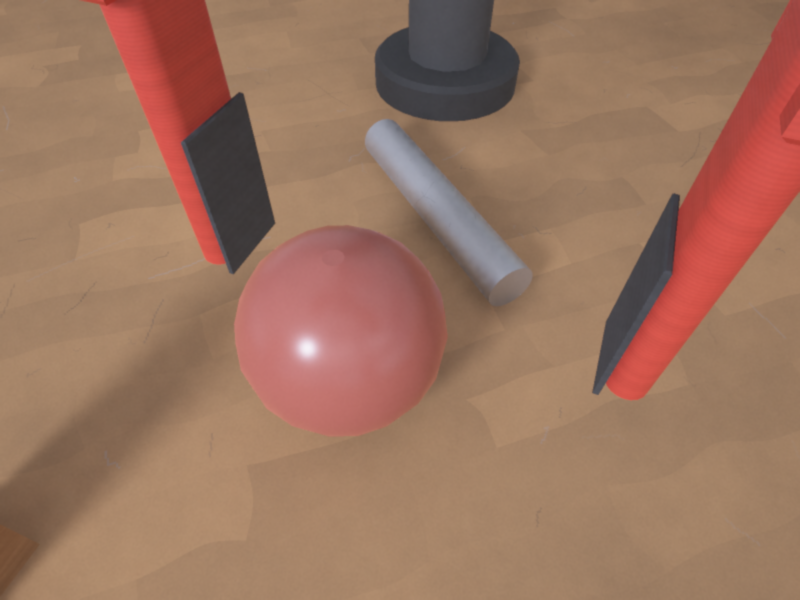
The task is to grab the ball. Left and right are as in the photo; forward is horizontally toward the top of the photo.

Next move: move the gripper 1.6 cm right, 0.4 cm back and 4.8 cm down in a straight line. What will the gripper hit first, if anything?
The ball
